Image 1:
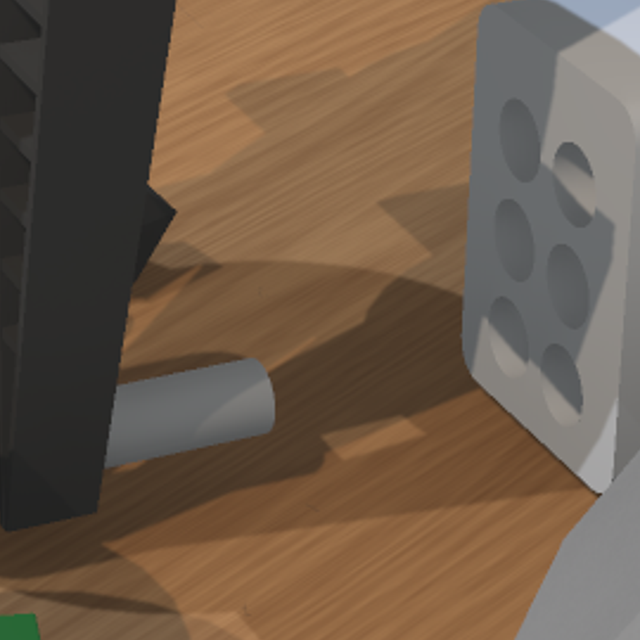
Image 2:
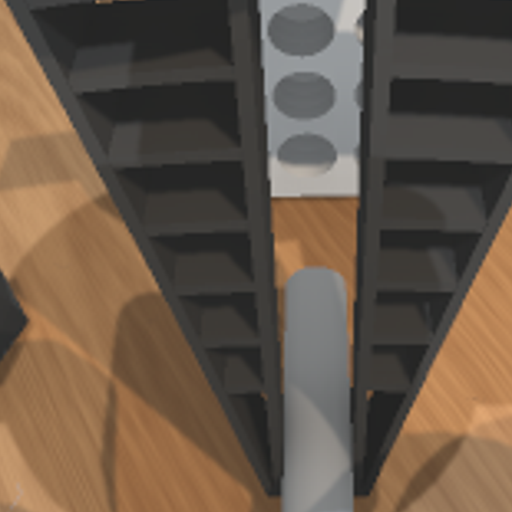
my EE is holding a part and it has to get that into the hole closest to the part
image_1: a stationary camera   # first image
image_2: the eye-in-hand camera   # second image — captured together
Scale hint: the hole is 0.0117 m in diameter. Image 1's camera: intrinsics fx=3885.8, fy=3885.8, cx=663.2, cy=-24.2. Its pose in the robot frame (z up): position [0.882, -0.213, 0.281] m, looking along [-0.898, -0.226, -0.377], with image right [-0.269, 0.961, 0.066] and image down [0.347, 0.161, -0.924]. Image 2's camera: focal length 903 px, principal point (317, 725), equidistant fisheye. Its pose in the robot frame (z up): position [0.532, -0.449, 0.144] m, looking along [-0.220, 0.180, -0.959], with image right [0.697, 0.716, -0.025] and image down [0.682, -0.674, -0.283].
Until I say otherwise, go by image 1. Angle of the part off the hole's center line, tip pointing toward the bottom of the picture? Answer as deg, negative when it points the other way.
0
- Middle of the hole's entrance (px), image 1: (508, 338)
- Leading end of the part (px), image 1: (258, 395)
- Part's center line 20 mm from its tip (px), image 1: (119, 425)
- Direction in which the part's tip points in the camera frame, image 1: [0.86, -0.14, 0.49]
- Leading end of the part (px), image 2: (315, 287)
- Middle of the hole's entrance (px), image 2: (307, 155)
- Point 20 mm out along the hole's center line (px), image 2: (307, 218)
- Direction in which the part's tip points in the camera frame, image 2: [-0.01, -0.96, 0.28]
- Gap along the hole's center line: 38.8 mm
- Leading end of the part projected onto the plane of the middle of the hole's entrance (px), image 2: (314, 155)
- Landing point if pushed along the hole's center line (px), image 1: (513, 341)
